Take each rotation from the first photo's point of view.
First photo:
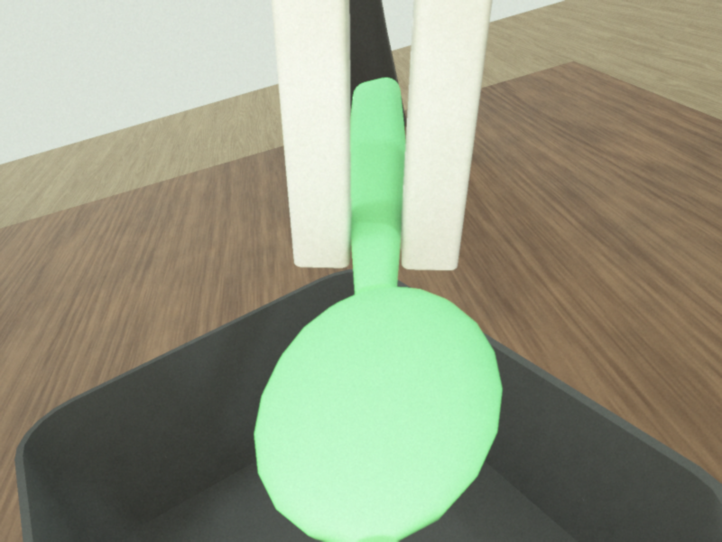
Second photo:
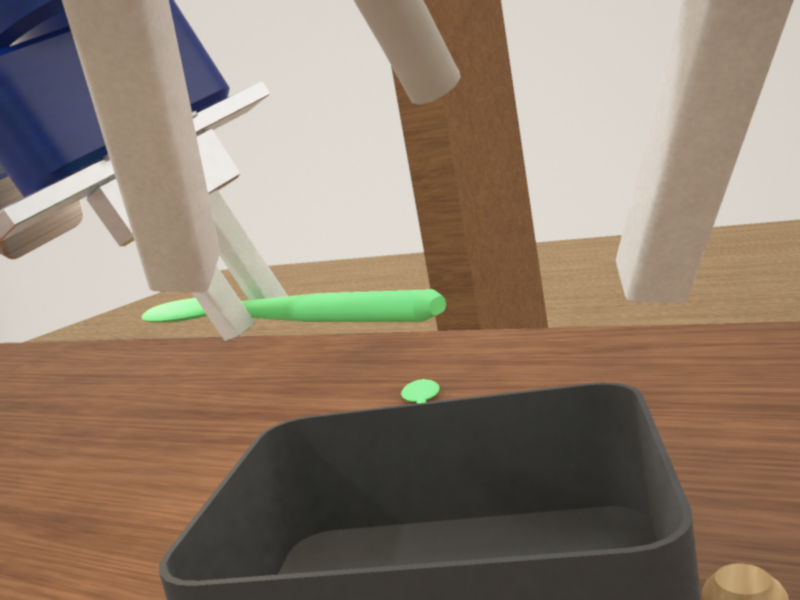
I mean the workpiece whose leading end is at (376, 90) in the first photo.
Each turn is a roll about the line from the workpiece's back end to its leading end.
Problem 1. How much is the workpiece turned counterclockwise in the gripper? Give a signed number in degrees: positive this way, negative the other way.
15
